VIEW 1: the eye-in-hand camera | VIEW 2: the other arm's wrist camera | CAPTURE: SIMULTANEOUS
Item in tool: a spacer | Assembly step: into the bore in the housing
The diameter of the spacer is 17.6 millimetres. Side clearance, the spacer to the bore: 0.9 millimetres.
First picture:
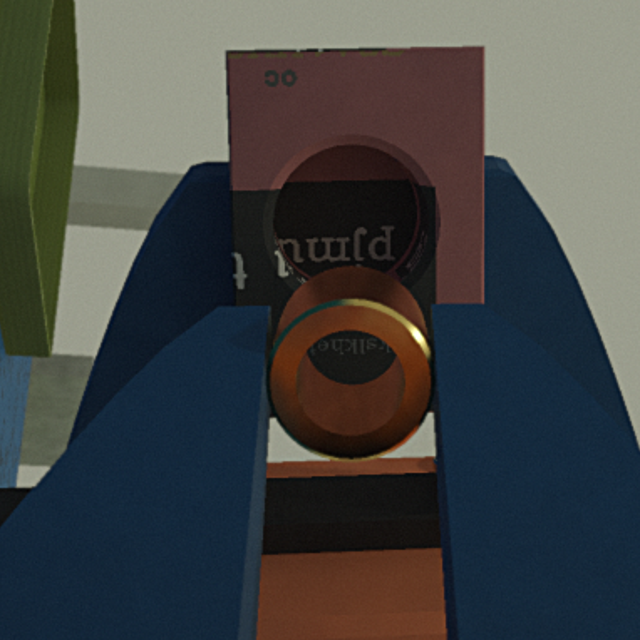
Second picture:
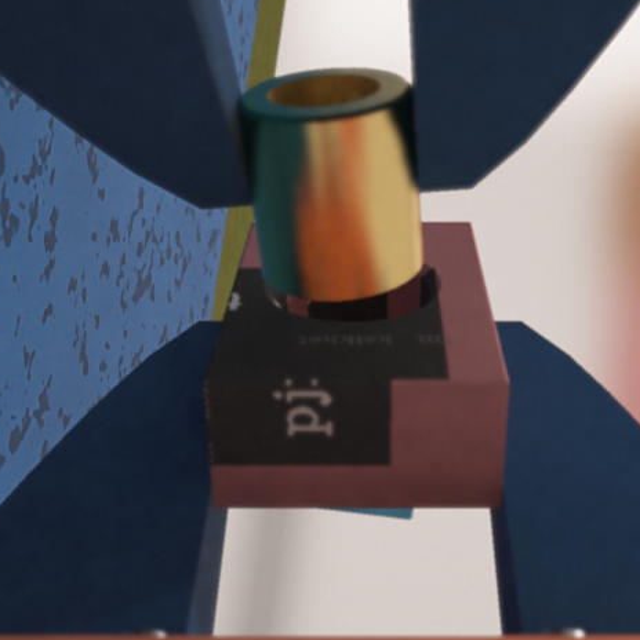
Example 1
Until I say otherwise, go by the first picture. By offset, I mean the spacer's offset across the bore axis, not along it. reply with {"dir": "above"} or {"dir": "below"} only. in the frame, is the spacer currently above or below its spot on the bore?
{"dir": "below"}

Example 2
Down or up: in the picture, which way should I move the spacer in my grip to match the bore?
up

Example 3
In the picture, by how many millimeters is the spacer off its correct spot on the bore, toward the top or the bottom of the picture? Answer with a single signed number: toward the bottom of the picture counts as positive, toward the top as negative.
+13 mm

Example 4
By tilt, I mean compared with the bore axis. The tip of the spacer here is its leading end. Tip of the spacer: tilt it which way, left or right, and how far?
5° to the left

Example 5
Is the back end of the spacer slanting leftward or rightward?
It slants leftward.

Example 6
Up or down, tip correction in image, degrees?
Down 3°

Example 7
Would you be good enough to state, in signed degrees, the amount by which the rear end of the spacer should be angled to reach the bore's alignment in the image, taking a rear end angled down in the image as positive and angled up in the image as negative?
-3°
